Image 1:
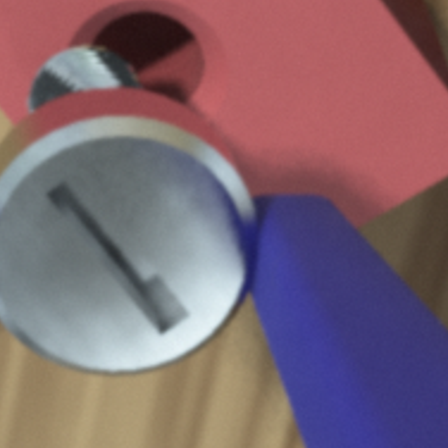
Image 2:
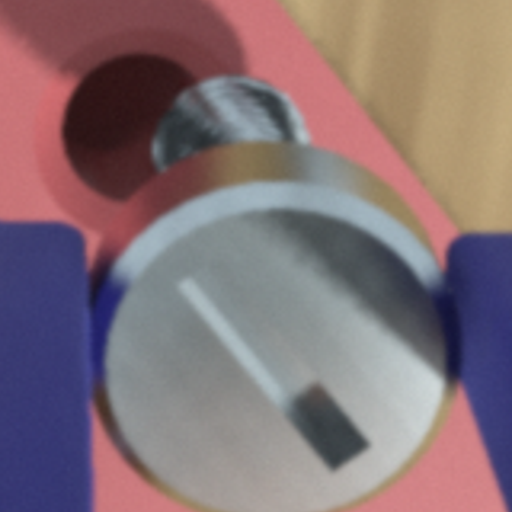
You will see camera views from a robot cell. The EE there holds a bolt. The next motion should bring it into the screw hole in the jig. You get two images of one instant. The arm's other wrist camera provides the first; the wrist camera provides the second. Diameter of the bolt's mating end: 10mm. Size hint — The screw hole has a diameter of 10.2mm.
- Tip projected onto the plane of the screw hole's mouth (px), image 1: [87, 75]
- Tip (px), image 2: [231, 146]
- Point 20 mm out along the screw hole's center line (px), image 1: [144, 185]
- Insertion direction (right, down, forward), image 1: [0.13, -0.38, 0.92]
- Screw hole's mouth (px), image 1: [145, 74]
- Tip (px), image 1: [85, 99]
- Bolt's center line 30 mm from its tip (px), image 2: [272, 351]

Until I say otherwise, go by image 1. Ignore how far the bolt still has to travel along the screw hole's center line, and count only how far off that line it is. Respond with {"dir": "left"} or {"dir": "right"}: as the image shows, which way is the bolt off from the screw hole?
{"dir": "left"}

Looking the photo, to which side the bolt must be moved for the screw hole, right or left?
Right
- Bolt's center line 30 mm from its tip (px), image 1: [116, 244]
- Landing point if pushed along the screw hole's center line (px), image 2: [218, 129]

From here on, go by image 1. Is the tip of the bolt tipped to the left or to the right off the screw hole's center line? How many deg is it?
Left, 6 deg
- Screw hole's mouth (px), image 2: [142, 136]

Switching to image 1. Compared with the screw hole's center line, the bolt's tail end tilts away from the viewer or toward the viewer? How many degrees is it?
Toward, 7 deg

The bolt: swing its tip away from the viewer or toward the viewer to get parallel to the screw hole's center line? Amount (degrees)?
Toward, 7 deg

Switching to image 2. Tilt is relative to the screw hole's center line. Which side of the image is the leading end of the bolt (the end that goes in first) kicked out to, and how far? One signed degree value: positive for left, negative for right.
-6°
